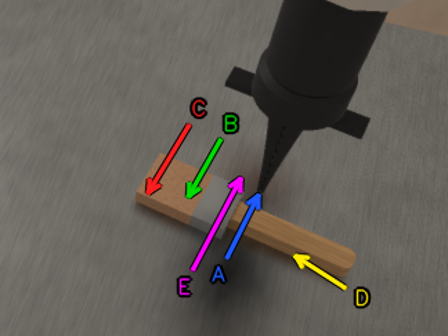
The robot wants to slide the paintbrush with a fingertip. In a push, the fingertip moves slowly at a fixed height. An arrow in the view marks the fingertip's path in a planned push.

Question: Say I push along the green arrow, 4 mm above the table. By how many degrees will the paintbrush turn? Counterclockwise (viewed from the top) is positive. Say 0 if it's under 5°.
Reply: 15

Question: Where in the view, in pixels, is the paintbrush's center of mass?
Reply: [228, 211]

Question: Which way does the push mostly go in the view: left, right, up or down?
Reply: down

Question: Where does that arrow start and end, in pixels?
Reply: From [220, 139] to [188, 196]
